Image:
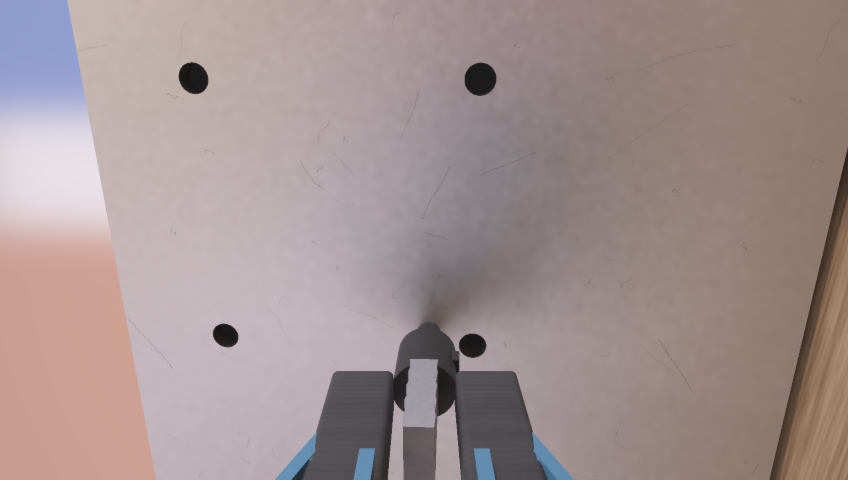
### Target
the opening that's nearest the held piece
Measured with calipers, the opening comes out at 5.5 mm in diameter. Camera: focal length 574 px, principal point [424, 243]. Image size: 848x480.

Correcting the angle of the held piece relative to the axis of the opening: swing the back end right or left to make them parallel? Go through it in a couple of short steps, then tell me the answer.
Leading end at [428, 332]
30 mm back along its center line: [421, 426]
If it were straight, that would be at [412, 426]
The difference has a component of 8.3 px right
At about 6.72 px/mm, that's 8.3 / 6.72 = 1.2 mm
Its back end leans asin(1.2 / 30) = 2° that way, so its leading end points left
So: left
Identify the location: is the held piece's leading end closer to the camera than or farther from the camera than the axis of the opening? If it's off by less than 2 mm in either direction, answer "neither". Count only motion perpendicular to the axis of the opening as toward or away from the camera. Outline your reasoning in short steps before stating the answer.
Leading end at [428, 332], opening at [472, 345]
Gap along the axis ≈ 1.3 mm
Pushed straight in, it lands at [429, 329]
Its miss has a component of 12.0 px closer to the camera
Scale that way ≈ 4.45 px/mm
Offset = 12.0 / 4.45 = 2.7 mm
So: closer
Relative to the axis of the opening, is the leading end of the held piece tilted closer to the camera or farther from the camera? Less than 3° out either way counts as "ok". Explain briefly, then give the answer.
If it were straight, the held piece would be seen about 28° from end-on
It's seen about 27° from end-on
Its back end leans 28 - 27 = 1° closer to the camera, so its leading end points farther from the camera
So: ok
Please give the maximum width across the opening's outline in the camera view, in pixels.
28
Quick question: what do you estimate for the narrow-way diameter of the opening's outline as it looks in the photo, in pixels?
24
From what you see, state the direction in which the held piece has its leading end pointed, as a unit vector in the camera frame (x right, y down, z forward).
[0.04, -0.32, 0.95]
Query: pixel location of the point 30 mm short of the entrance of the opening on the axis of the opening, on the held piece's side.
[471, 442]
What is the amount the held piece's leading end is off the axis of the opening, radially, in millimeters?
9.3
